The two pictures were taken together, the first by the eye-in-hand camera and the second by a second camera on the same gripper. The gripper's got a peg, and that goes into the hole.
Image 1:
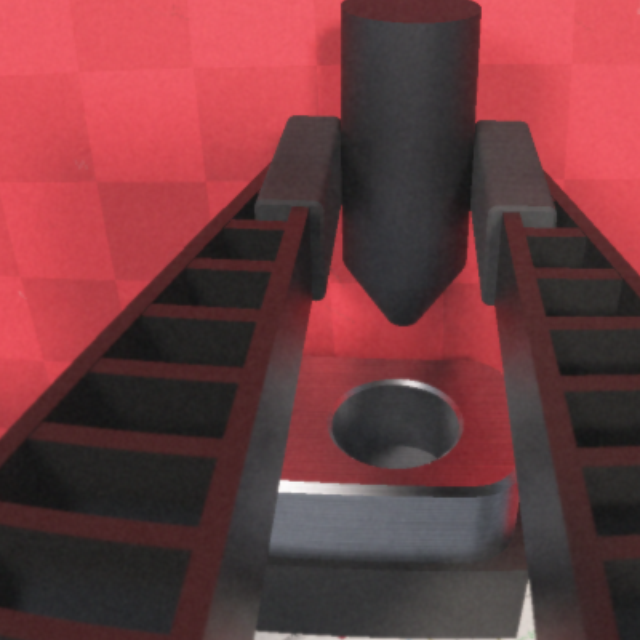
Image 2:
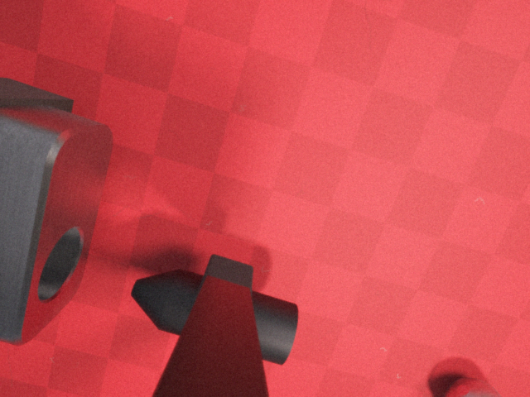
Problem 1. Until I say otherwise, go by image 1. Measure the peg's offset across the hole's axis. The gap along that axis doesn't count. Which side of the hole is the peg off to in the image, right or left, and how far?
Right, 1.1 mm
